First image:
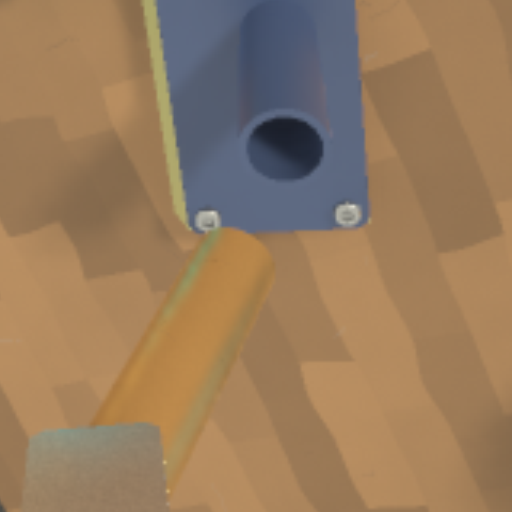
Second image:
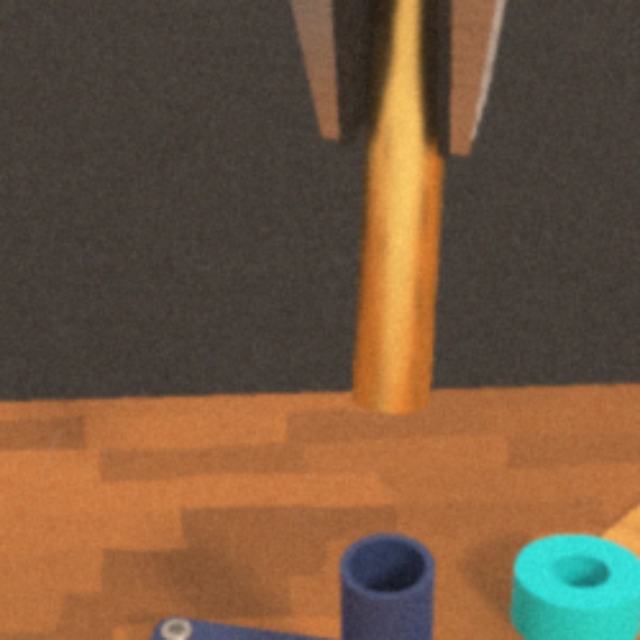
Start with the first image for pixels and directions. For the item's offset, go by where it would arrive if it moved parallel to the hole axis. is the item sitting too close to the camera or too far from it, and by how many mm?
too far from the camera, 1.9 mm

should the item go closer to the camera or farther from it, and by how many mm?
closer to the camera, 1.9 mm

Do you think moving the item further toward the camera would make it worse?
No

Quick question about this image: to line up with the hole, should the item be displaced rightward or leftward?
It should be displaced rightward.

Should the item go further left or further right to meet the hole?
right

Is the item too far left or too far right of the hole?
left

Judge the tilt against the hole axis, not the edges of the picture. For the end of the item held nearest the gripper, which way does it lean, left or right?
left

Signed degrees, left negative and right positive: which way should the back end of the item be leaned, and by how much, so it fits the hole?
+18°

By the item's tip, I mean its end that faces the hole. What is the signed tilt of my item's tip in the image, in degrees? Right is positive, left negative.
18°

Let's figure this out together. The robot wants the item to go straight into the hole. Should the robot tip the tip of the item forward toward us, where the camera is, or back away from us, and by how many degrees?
Back away from us, 2 degrees.
